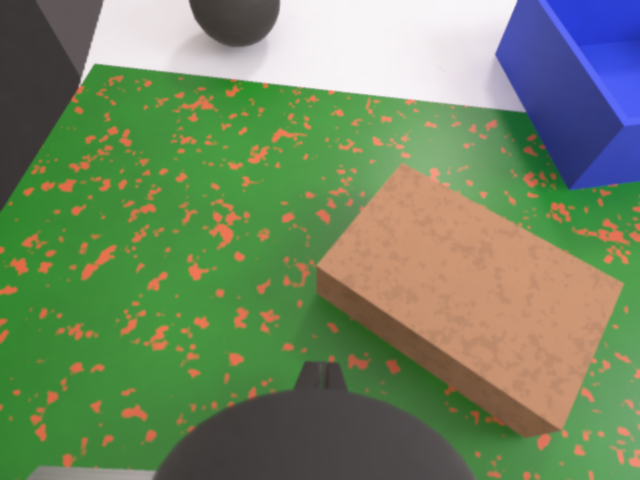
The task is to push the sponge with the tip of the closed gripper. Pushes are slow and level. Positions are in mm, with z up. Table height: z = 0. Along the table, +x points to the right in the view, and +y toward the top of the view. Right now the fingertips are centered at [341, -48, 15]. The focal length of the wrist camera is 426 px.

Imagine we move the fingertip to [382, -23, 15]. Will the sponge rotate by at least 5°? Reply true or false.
false

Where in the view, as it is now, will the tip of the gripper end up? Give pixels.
[419, 308]

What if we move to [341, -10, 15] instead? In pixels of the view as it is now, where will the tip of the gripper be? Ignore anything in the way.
[321, 281]

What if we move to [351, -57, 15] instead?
[348, 394]

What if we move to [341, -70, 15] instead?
[322, 434]

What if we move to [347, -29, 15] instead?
[337, 324]
